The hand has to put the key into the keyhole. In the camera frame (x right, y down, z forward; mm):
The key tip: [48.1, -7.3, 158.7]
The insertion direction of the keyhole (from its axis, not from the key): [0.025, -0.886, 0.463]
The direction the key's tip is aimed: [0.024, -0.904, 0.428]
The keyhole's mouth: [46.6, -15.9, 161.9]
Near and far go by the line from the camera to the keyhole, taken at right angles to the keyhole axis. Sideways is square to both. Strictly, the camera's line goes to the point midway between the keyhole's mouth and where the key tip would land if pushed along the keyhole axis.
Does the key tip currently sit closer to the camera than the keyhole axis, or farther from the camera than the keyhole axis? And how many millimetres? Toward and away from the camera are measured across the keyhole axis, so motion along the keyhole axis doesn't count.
Farther, 2 mm
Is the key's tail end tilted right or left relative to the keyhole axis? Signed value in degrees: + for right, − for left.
-1
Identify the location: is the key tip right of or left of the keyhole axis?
Right
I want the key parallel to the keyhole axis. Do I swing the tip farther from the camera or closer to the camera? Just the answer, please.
Farther
